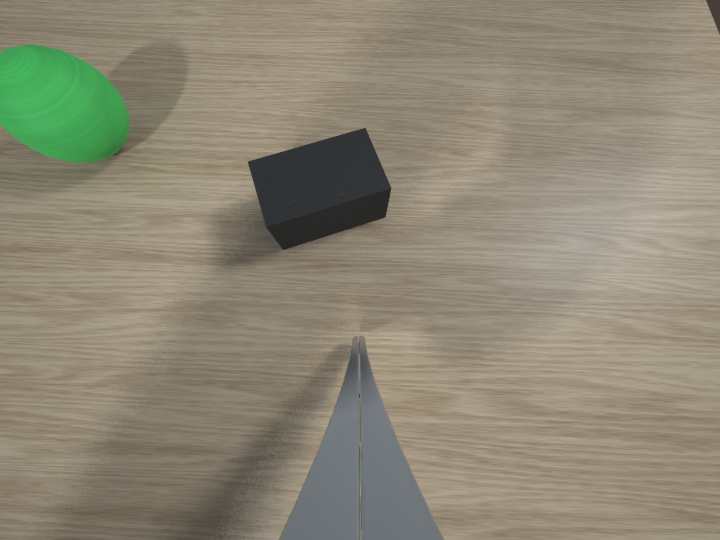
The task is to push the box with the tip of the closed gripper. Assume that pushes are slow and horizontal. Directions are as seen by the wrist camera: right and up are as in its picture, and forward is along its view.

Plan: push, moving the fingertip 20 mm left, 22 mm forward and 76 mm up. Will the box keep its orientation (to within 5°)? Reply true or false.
true

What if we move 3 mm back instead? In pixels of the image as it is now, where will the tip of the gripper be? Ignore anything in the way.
(358, 340)

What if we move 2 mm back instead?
(358, 339)
